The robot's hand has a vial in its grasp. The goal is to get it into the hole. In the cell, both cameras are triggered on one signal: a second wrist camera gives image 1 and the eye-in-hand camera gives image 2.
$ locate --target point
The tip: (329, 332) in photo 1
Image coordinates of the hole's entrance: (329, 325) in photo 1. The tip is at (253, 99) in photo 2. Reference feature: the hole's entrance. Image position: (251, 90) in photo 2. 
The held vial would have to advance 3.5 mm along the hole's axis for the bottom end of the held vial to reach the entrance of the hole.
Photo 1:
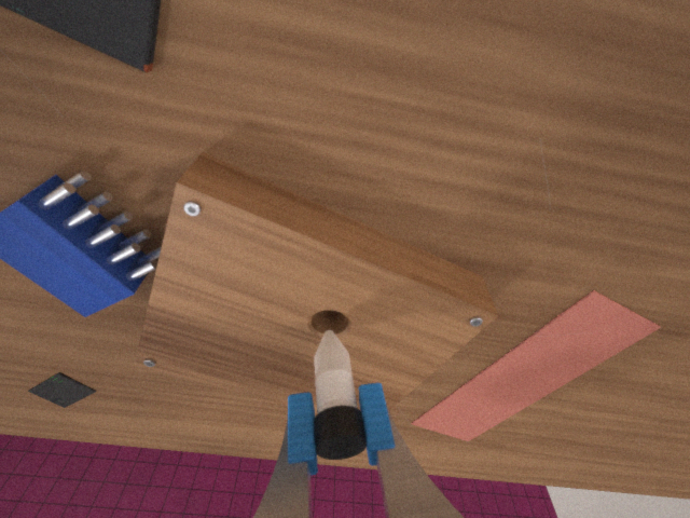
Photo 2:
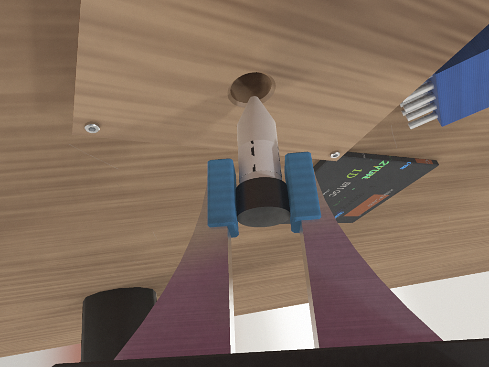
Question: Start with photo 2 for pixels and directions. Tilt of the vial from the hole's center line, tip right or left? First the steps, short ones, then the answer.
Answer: Tip at (253, 99)
30 mm back along its center line: (261, 186)
If it were straight, that would be at (276, 183)
The difference has a component of 15.3 px left
At about 3.76 px/mm, that's 15.3 / 3.76 = 4.1 mm
Its tail end leans asin(4.1 / 30) = 8° that way, so its tip points right
So: Right
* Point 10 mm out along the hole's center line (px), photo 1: (328, 348)
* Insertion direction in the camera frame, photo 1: [0.01, -0.63, 0.78]
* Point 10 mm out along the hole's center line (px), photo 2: (258, 115)
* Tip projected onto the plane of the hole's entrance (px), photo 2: (251, 90)
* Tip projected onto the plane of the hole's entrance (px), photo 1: (329, 325)
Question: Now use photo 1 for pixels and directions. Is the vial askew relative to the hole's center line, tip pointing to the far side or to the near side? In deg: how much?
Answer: 1° to the far side
